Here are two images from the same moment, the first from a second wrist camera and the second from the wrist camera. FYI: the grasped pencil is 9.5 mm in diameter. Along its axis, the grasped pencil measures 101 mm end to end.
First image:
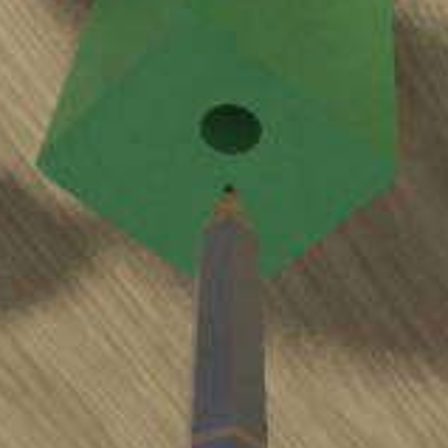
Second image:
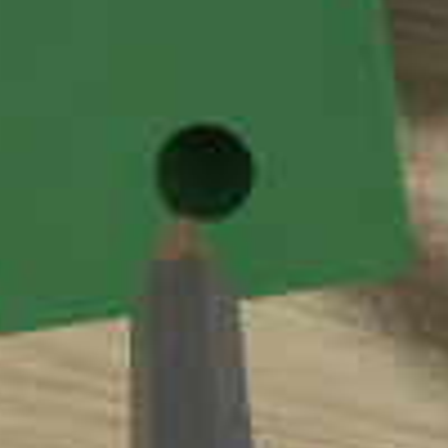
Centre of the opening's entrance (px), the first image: (230, 129)
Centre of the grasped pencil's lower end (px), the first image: (228, 186)
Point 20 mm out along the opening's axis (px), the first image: (218, 207)
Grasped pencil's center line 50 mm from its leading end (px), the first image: (226, 371)
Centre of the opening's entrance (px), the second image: (204, 173)
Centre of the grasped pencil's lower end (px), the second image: (179, 206)
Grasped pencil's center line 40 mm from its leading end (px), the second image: (190, 426)
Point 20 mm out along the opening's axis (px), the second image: (186, 220)
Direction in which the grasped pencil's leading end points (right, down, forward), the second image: [-0.07, -0.51, 0.85]
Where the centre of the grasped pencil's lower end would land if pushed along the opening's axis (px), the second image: (192, 175)
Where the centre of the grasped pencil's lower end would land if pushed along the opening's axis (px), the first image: (236, 134)
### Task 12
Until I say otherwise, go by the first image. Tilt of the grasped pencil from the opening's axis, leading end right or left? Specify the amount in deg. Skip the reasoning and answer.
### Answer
Left, 3°
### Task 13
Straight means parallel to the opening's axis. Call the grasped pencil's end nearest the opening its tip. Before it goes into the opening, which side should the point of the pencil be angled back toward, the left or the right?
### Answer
It should be angled back toward the right.
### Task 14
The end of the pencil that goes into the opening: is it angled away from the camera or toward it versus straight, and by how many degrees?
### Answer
Away from the camera, 13°
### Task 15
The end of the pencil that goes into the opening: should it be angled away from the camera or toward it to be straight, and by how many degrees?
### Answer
Toward the camera, 13°
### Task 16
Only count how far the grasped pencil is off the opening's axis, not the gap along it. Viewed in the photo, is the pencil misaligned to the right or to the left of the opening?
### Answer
Right
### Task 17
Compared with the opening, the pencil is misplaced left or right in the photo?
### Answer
Right
